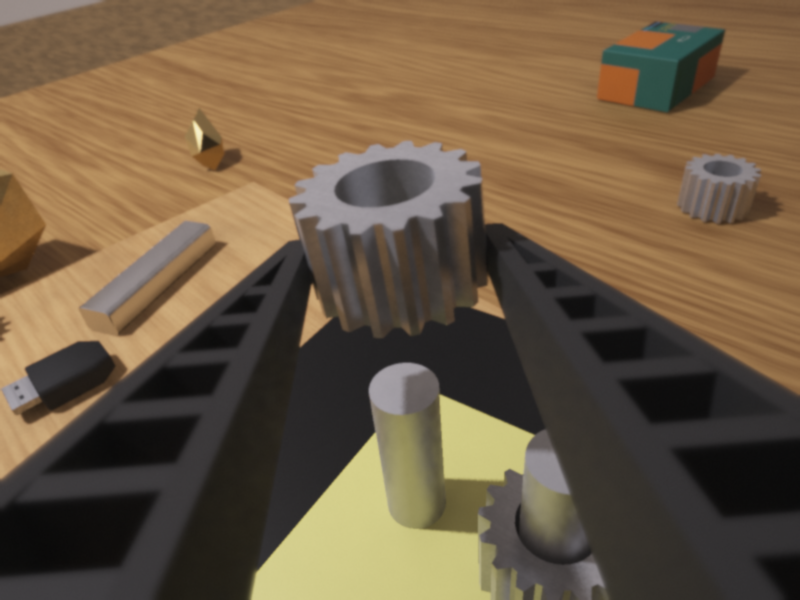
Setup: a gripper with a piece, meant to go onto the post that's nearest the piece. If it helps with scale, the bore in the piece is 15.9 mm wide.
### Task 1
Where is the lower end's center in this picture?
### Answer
[401, 280]
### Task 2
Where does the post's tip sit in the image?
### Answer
[403, 387]
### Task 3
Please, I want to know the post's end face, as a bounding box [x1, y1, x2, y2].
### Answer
[369, 363, 438, 414]
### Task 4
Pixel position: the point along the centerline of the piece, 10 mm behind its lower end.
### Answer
[393, 231]
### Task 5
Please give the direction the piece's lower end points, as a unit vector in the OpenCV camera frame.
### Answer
[0.14, 0.78, 0.60]
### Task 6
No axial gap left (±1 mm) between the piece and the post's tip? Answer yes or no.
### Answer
No
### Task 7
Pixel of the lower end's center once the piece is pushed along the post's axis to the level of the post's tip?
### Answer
[411, 380]
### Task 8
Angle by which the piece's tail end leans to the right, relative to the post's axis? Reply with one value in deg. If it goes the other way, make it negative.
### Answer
-4
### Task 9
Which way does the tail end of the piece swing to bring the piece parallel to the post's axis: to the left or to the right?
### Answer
Right
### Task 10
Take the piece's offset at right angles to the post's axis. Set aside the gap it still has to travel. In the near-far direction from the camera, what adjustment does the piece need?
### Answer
Move it nearer the camera.
